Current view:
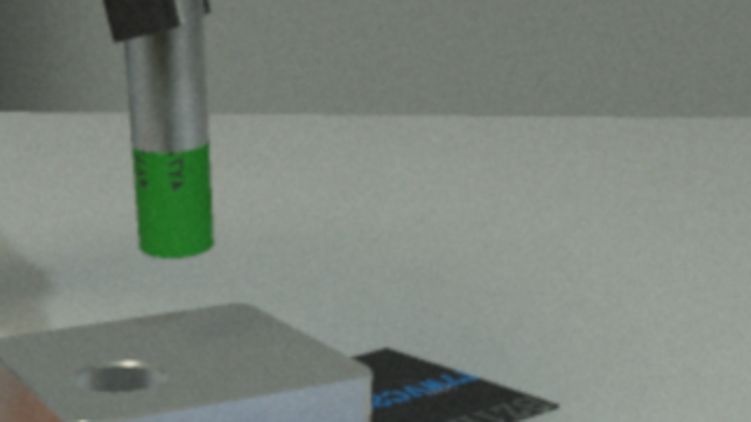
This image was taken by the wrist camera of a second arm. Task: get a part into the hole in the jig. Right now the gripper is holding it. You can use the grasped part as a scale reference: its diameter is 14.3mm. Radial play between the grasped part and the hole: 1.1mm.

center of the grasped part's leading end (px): (176, 247)
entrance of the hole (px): (119, 376)
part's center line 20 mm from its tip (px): (170, 141)
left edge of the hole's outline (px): (74, 377)
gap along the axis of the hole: 20 mm
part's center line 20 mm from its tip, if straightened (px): (173, 138)
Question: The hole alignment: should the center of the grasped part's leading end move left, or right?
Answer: left
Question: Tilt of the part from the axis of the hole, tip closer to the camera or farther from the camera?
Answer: farther
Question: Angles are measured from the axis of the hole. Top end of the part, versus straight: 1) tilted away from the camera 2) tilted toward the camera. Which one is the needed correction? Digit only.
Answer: 1
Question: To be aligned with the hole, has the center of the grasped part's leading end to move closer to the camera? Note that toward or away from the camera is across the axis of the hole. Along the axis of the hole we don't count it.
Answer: yes
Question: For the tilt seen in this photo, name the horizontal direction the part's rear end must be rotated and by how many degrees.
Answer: Right, 2°
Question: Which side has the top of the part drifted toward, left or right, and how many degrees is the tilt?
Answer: Left, 2°
